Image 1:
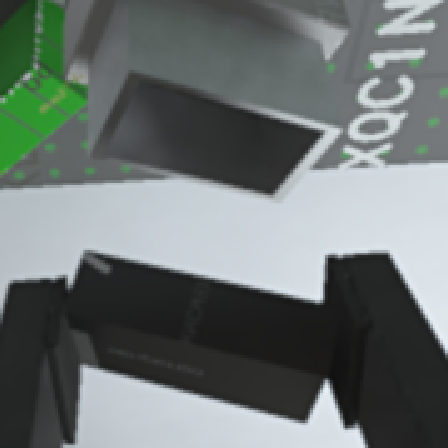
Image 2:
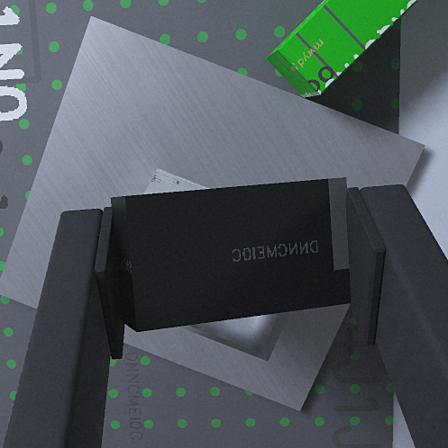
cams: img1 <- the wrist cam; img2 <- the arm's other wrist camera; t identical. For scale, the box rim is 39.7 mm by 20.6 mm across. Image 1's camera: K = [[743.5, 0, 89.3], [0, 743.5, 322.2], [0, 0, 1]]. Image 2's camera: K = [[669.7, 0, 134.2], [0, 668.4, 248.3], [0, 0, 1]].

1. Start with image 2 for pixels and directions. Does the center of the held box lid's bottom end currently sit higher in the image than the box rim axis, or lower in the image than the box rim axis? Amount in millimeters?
Higher, 16.2 mm
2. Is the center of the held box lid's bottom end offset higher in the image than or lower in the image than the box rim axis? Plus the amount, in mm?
Higher, 16.2 mm
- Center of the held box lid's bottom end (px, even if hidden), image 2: [220, 248]
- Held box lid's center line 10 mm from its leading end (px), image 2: [239, 251]
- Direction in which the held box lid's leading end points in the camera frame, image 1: [0.31, -0.88, 0.36]
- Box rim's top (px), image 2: [208, 294]
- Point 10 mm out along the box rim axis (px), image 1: [217, 186]
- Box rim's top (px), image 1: [212, 143]
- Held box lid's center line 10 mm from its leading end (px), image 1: [192, 358]
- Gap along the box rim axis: 24.2 mm
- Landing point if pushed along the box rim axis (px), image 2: [215, 228]
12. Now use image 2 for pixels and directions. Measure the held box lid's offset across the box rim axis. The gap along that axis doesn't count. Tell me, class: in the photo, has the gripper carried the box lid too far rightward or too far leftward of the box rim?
It has carried it too far rightward.
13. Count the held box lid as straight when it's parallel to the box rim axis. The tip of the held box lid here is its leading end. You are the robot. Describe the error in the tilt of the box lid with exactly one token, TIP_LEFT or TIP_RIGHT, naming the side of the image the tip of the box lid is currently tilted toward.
TIP_LEFT
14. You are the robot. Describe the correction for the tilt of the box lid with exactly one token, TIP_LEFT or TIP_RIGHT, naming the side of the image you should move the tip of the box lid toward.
TIP_RIGHT
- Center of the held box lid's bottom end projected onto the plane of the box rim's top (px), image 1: [197, 203]
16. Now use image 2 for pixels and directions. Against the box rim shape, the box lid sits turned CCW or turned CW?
CCW
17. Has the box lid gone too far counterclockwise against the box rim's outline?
Yes
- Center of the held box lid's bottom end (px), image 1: [207, 308]
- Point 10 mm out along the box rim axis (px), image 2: [209, 305]
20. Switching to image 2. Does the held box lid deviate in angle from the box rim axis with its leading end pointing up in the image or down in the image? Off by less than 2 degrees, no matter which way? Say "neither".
Down
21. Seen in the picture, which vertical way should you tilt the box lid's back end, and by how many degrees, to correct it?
Down, 8°
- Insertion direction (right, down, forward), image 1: [0.00, -0.86, 0.52]
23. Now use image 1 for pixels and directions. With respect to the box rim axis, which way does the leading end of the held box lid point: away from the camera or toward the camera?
Toward
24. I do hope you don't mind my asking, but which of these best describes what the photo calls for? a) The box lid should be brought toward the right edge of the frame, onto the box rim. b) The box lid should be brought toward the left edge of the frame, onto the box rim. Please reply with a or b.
a
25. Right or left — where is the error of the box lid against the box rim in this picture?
Left
